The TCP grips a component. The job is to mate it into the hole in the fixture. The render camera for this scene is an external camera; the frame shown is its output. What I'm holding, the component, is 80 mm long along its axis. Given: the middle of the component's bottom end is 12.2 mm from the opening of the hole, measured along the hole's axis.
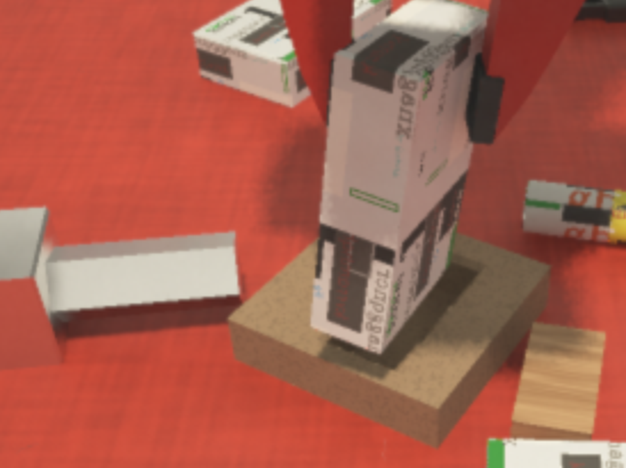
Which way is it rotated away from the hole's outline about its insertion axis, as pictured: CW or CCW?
CCW
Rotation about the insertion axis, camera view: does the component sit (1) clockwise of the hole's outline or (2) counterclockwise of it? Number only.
2
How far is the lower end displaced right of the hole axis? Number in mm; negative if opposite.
-6.7
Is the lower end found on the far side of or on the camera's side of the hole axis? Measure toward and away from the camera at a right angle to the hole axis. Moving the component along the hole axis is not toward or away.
camera's side
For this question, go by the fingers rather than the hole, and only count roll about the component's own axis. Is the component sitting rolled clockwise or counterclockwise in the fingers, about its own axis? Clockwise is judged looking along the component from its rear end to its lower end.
clockwise
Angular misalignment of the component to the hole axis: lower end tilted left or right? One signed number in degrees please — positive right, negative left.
-8
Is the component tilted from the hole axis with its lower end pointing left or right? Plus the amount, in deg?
8 degrees left
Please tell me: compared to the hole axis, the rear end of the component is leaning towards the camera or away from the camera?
away
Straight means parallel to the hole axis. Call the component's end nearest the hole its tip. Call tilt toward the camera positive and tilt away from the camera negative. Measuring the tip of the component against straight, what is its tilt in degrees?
+3°
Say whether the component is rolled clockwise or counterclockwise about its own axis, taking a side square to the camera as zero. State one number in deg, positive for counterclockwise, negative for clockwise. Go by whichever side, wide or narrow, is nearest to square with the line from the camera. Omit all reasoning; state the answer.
-20
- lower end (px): (383, 296)
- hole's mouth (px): (406, 300)
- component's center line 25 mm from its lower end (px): (394, 223)
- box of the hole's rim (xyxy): [326, 244, 480, 365]
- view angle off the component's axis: 53 degrees
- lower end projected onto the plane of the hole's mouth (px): (385, 327)
